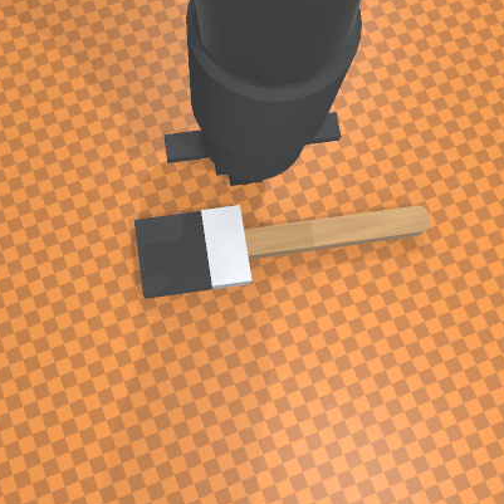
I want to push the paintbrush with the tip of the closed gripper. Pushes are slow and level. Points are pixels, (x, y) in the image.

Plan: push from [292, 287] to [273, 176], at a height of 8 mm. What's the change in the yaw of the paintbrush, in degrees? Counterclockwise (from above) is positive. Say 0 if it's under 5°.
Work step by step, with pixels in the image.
In the image, it goes mostly up.
The center of mass is at [249, 244].
The push's line passes right of the center of mass.
Pushing up, right of the center of mass, turns it counterclockwise.
Answer: 40
